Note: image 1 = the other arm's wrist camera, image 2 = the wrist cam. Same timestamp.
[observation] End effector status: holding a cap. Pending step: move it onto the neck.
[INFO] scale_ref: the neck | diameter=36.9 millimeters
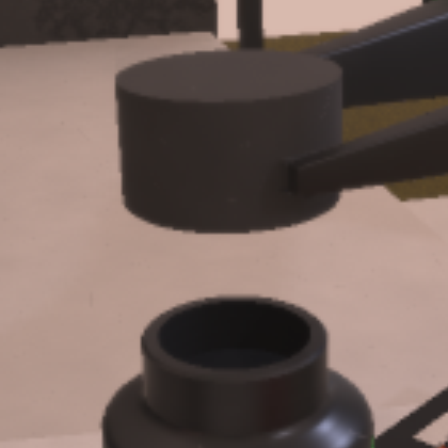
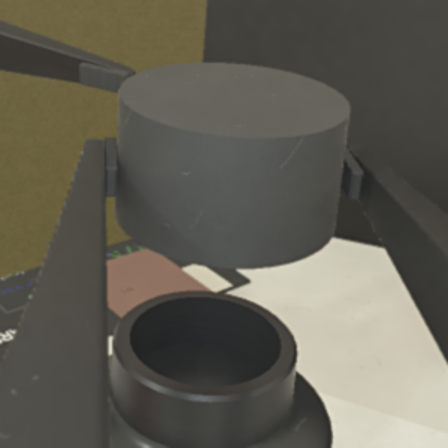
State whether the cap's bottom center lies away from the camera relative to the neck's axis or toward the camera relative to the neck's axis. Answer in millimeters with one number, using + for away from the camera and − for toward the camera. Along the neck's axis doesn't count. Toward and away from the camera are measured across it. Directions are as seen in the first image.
2.1
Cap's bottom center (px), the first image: (231, 194)
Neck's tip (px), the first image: (234, 332)
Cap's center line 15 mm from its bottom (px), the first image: (229, 118)
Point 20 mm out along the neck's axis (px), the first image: (231, 238)
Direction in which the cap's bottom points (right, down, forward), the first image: [0.04, 0.93, 0.35]
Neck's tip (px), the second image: (205, 338)
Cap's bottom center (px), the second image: (224, 214)
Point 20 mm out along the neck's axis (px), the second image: (212, 248)
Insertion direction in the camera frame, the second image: [-0.07, 0.95, 0.31]
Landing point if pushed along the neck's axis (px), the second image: (213, 342)
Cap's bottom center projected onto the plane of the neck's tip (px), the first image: (235, 328)

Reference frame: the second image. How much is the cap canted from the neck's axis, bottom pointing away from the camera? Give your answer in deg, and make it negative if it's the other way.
0
